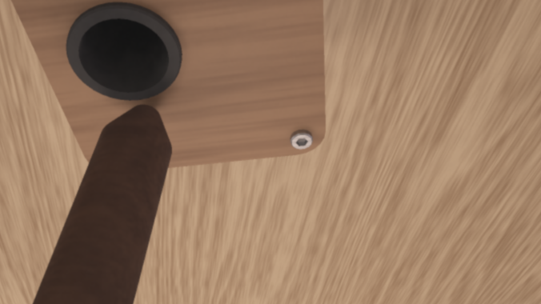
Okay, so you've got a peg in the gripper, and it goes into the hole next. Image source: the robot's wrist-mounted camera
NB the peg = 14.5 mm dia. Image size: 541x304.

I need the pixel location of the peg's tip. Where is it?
x=145, y=116
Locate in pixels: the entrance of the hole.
x=124, y=57
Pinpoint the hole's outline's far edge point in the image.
x=118, y=91
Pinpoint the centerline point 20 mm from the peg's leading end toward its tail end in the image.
x=121, y=188
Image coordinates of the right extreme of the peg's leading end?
x=160, y=120
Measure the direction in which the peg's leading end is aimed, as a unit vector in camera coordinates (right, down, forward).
[0.13, -0.70, 0.70]
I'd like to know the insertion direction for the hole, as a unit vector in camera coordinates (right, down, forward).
[0.01, -0.70, 0.72]
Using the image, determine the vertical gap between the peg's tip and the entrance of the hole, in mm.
1.6
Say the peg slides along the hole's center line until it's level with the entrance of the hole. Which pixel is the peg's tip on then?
x=146, y=111
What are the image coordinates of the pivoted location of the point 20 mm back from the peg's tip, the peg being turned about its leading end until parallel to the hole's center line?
x=134, y=188
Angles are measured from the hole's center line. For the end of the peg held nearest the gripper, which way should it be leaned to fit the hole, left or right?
right
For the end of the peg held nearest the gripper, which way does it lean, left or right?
left
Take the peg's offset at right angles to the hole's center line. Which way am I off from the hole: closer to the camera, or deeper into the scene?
Deeper into the scene.
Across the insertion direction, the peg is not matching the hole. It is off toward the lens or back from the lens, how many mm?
Back from the lens, 12.5 mm.
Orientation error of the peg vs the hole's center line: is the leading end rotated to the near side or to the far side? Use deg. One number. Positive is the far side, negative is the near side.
-2
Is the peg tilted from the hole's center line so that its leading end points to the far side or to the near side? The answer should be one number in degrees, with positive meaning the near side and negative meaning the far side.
+2
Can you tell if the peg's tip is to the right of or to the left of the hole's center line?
right
